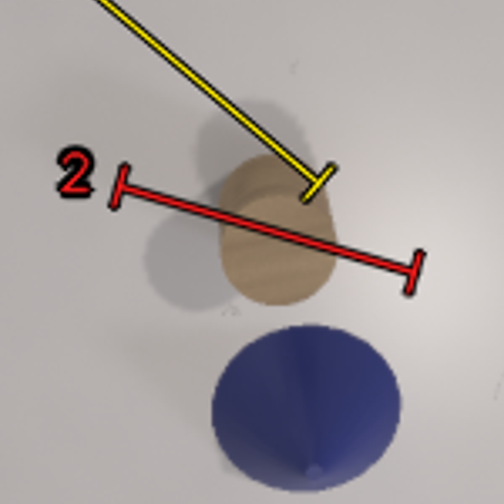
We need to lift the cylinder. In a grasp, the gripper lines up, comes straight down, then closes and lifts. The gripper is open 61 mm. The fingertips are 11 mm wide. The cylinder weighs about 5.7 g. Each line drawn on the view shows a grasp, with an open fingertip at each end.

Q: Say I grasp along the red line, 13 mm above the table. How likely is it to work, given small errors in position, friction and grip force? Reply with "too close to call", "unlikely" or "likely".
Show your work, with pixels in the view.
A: Open fingertips: (119, 186) and (414, 272)
Way in: clear.
The fingers overlap it by 11 mm from their tips.
Width at the pads: 21 mm
Once gripped, the pads press on it head-on.
Weight: about 5.7 g
Center of mass: (276, 228), 0 mm horizontally from the middle of where it's gripped
The pads can hold that.
Answer: likely
